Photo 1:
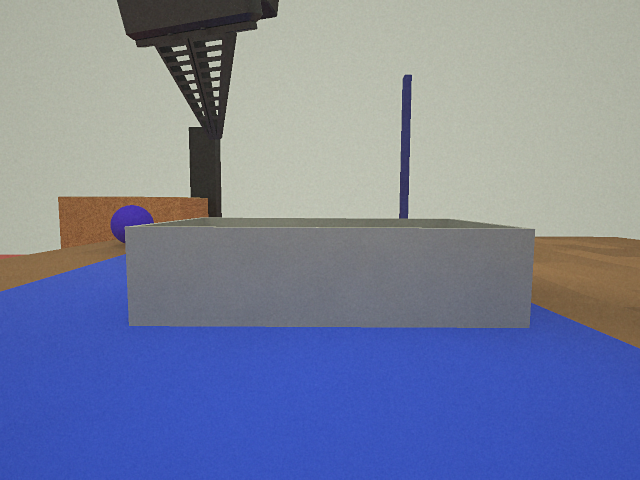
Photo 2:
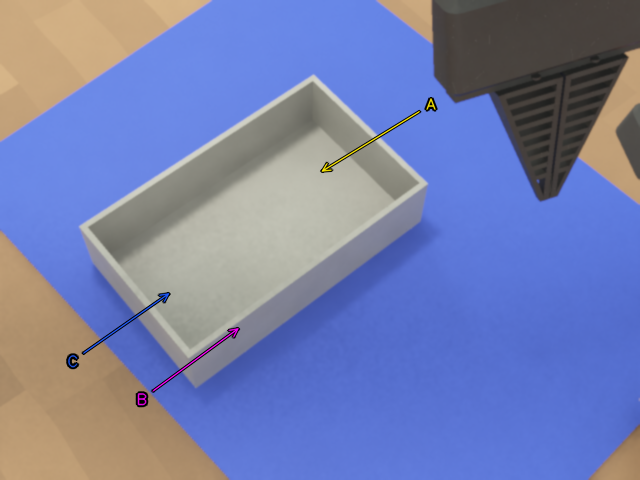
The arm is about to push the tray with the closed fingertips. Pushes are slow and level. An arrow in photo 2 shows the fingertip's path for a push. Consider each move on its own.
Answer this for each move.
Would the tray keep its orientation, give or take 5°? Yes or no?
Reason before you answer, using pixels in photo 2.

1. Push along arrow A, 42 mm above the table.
Center of mass: (258, 229)
Path: (419, 111) to (322, 170)
The line of the push goes through the center of mass.
That leaves almost no lever to turn it.
Answer: Yes

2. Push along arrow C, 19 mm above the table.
Center of mass: (258, 229)
Path: (83, 353) to (168, 293)
Looking along the push, its line passes 2 mm right of the center of mass.
That leaves almost no lever to turn it.
Answer: Yes
